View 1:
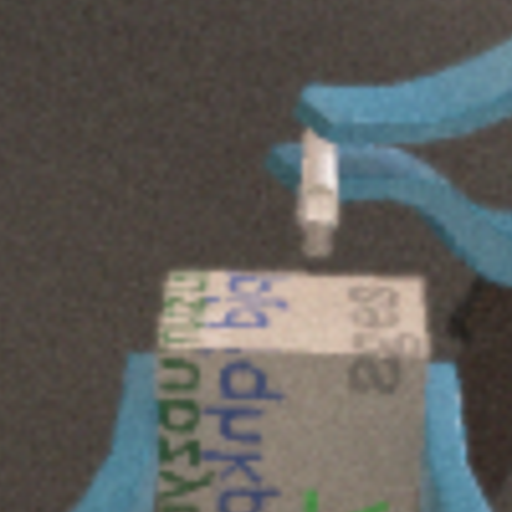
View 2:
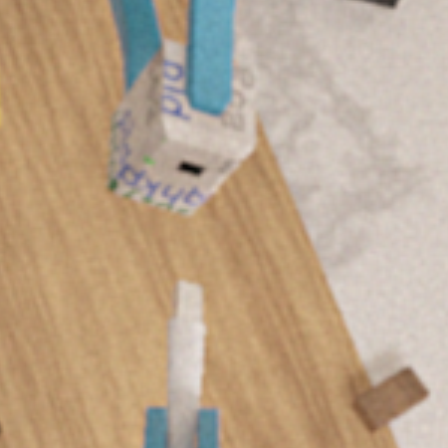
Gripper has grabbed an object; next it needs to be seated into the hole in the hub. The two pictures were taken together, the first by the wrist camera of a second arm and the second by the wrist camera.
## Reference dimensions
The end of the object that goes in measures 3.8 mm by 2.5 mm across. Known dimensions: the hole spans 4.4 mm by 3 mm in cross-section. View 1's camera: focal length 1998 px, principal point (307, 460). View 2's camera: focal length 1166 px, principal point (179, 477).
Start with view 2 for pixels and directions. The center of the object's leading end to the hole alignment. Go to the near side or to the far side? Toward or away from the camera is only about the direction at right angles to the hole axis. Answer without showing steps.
near side
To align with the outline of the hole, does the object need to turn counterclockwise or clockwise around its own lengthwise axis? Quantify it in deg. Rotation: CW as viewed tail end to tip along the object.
Unclear from this view: probably between 12° clockwise and 17° counterclockwise. A closer look or another angle would help.
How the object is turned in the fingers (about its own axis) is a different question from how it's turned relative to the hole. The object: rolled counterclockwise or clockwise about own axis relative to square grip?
clockwise
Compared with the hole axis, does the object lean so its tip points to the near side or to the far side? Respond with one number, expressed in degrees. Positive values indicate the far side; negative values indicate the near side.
0
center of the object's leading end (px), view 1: (318, 238)
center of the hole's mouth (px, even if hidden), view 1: (331, 341)
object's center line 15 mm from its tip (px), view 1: (319, 178)
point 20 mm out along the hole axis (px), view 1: (331, 246)
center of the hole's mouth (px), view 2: (191, 168)
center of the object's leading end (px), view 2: (187, 286)
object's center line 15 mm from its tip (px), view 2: (183, 376)
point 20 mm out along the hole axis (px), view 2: (186, 281)
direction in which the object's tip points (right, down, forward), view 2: [0.04, -0.94, 0.34]
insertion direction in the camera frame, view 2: [0.04, -0.94, 0.33]
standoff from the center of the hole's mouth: 20.1 mm
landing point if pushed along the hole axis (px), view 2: (191, 174)
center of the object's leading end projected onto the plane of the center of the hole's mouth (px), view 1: (316, 333)
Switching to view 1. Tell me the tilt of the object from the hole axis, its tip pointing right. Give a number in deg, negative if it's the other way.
0
